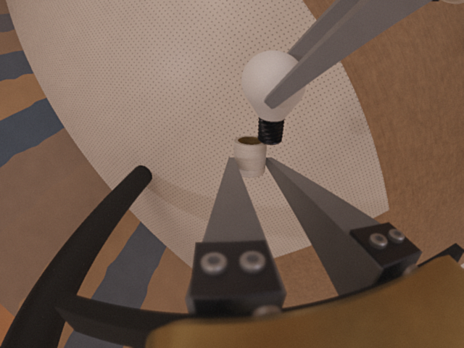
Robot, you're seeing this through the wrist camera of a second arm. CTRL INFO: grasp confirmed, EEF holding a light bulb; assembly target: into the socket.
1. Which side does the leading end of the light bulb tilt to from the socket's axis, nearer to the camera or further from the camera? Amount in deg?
11° further
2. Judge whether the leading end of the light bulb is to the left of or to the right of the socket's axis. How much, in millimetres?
13 mm right
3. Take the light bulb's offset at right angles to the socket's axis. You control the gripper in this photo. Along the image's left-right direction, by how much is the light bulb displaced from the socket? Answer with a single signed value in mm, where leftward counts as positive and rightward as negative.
-13 mm
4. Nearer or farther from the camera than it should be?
nearer
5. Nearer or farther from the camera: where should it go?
farther
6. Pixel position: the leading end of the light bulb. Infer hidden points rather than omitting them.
(269, 139)
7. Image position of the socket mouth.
(250, 140)
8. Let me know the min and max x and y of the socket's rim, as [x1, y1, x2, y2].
[237, 136, 262, 144]
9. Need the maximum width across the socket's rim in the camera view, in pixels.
25
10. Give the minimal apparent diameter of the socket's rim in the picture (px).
8
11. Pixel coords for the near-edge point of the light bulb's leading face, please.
(270, 145)
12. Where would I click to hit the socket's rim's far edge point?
(251, 136)
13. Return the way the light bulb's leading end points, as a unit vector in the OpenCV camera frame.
[0.03, 0.78, 0.63]
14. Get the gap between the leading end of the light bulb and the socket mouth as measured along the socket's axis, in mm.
5
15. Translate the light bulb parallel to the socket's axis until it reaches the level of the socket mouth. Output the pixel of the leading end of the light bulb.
(269, 145)
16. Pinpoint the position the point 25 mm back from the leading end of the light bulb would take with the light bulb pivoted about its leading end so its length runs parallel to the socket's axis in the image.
(272, 101)
